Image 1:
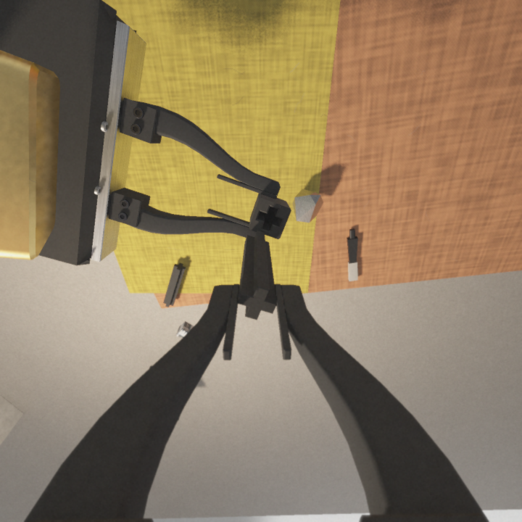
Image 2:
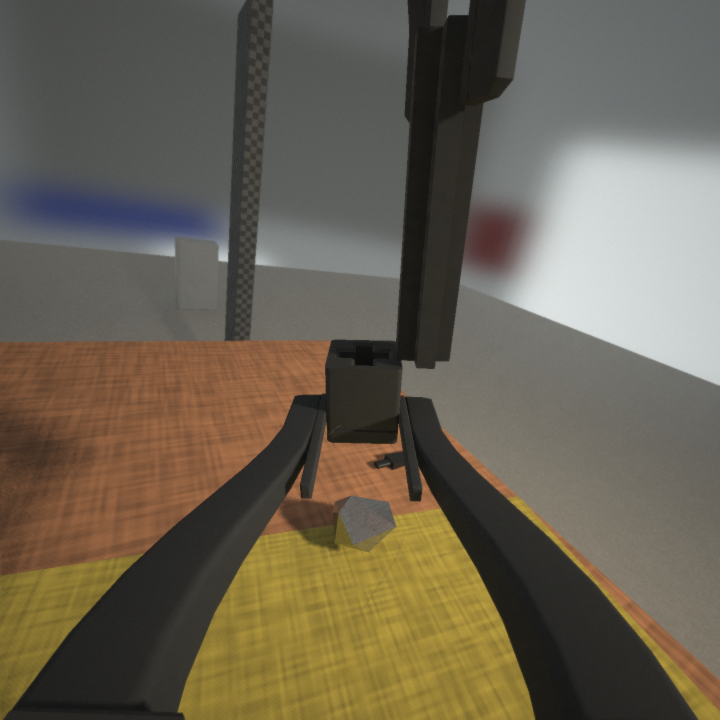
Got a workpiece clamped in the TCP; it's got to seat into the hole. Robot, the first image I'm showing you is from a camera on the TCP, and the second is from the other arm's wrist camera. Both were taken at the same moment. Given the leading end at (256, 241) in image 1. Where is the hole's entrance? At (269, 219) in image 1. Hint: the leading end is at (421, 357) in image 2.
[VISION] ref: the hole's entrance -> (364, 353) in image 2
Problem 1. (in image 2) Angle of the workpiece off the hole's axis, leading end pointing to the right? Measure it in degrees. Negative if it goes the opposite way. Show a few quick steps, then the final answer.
Leading end at (421, 357)
50 mm back along its center line: (442, 145)
If it were straight, that would be at (442, 145)
The difference has a component of 0.0 px to the left
At about 4.73 px/mm, that's 0.0 / 4.73 = 0.0 mm
Its back end leans asin(0.0 / 50) = 0° that way
=> 0
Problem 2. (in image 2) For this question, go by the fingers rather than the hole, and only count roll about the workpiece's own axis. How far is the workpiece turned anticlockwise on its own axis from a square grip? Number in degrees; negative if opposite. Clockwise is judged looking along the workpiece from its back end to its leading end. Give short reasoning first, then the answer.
Across its leading end, its midline runs from (395, 357) to (447, 358)
Square in the fingers, that would run from (398, 361) to (444, 355)
So it's rolled about 19° clockwise
=> -19
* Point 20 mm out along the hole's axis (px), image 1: (271, 229)
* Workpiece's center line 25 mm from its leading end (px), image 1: (256, 257)
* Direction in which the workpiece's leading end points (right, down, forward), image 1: [-0.02, -0.40, 0.92]
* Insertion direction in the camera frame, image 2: [-0.02, 0.91, 0.42]
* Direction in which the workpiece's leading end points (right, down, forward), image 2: [-0.02, 0.91, 0.42]
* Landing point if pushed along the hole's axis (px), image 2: (421, 358)
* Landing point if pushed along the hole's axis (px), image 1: (256, 241)
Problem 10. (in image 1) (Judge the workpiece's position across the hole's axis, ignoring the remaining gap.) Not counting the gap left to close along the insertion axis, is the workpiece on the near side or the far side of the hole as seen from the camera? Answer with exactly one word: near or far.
far
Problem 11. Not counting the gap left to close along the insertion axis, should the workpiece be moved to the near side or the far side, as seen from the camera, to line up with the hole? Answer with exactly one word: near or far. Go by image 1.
near
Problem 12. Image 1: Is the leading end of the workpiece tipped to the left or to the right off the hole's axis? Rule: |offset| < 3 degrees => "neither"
neither
